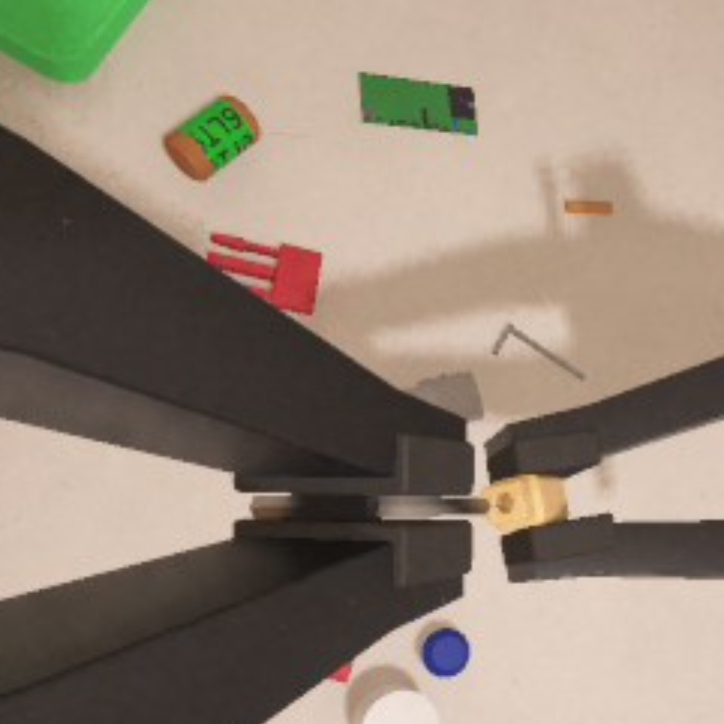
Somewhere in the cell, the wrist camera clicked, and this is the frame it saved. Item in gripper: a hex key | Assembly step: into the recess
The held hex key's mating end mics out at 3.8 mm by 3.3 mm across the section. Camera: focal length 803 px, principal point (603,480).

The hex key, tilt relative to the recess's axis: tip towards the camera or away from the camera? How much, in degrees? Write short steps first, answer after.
Tip at (482,506)
30 mm back along its center line: (413,506)
If it were straight, that would be at (404,508)
The difference has a component of 9.2 px towards the camera
At about 5.55 px/mm, that's 9.2 / 5.55 = 1.7 mm
Its back end leans asin(1.7 / 30) = 3° that way, so its tip points away from the camera
Final answer: away, 3°

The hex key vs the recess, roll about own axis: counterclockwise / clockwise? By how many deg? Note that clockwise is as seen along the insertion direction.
Unclear from this view: somewhere between 43° clockwise and 3° clockwise. I'd look again from closer, or from another side.

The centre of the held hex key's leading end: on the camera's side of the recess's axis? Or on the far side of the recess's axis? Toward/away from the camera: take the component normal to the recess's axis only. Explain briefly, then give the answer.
Tip at (482,506), recess at (503,502)
Gap along the axis ≈ 2.7 mm
Pushed straight in, it lands at (488,506)
Its miss has a component of 14.8 px away from the camera
Scale that way ≈ 4.62 px/mm
Offset = 14.8 / 4.62 = 3.2 mm
Final answer: far side

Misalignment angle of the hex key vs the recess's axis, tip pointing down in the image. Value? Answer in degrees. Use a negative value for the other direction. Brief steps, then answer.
Tip at (482,506)
30 mm back along its center line: (413,506)
If it were straight, that would be at (404,508)
The difference has a component of 2.1 px up in the image
At about 6.21 px/mm, that's 2.1 / 6.21 = 0.3 mm
Its back end leans asin(0.3 / 30) = 1° that way, so its tip points down in the image
Final answer: +1
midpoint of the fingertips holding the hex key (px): (395,506)
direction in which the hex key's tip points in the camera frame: [0.22, 0.03, 0.97]
